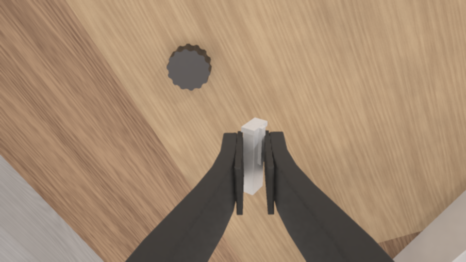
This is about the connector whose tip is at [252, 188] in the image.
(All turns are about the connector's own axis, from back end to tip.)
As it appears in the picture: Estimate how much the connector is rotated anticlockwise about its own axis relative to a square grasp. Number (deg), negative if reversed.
-32.0
